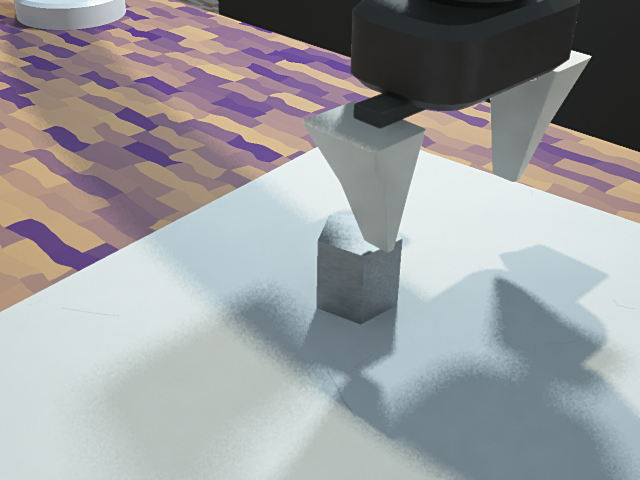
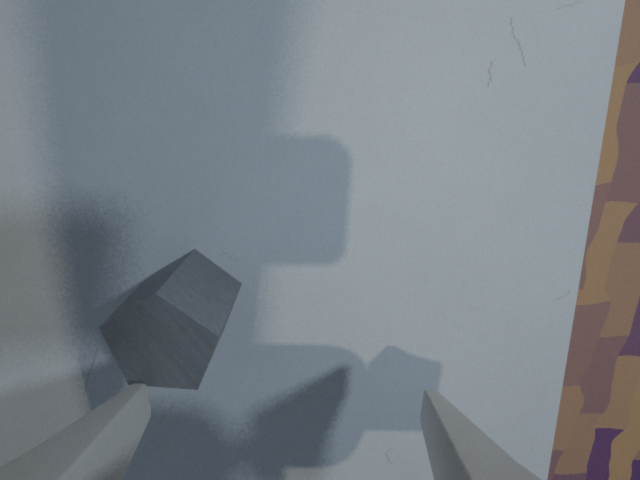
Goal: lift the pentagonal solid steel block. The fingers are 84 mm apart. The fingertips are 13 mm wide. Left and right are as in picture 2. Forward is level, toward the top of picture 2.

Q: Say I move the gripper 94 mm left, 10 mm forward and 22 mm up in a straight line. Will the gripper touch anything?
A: No.
